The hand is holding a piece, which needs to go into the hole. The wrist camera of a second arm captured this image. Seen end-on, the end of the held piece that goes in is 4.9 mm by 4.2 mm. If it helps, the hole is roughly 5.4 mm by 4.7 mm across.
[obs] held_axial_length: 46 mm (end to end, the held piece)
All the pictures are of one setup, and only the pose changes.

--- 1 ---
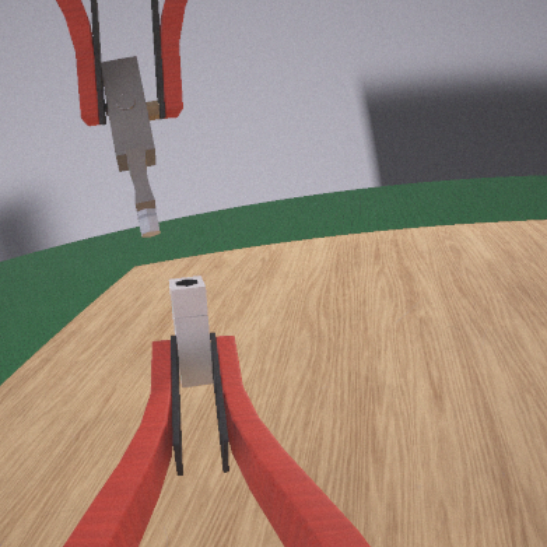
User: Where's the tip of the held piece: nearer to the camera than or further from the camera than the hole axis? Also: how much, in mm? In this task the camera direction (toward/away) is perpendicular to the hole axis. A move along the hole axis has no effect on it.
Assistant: Further, 7 mm
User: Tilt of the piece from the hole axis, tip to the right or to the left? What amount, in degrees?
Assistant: Right, 5°
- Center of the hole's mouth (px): (186, 282)

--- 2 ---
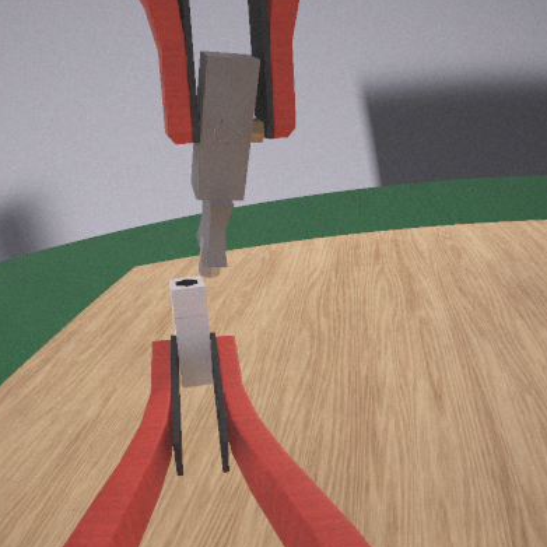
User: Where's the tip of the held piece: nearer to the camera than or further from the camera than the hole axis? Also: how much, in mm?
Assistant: Nearer, 3 mm
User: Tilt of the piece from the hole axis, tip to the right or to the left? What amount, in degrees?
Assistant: Left, 8°
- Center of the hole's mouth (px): (186, 282)

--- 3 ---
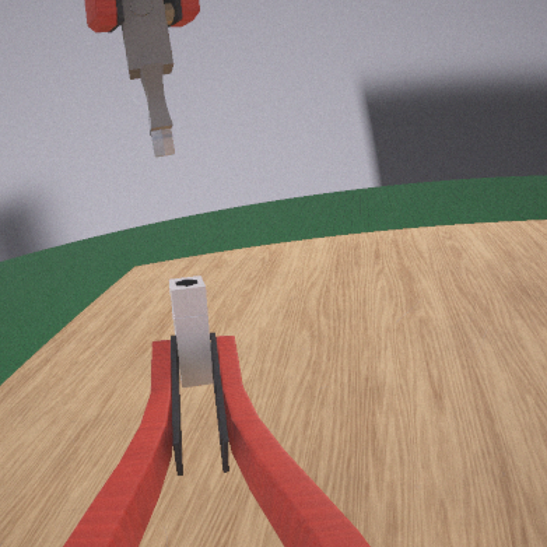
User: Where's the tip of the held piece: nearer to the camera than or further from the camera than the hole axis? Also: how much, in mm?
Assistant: Further, 2 mm
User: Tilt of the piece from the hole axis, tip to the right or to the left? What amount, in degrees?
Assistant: Right, 4°
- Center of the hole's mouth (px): (186, 282)

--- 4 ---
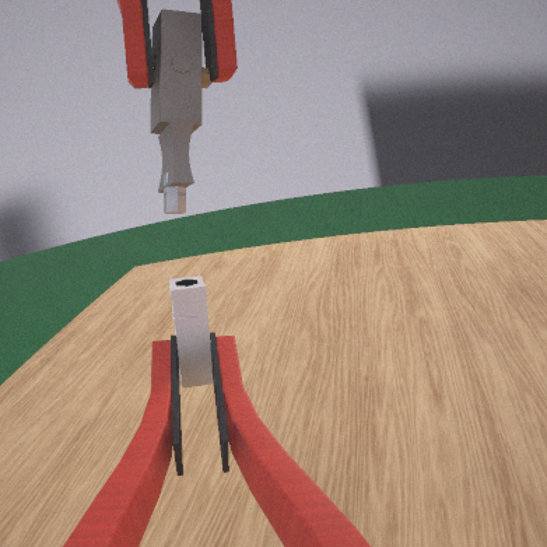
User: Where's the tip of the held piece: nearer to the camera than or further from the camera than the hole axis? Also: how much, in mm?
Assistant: Further, 1 mm
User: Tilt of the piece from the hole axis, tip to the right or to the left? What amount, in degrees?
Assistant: Left, 5°
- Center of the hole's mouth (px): (186, 282)
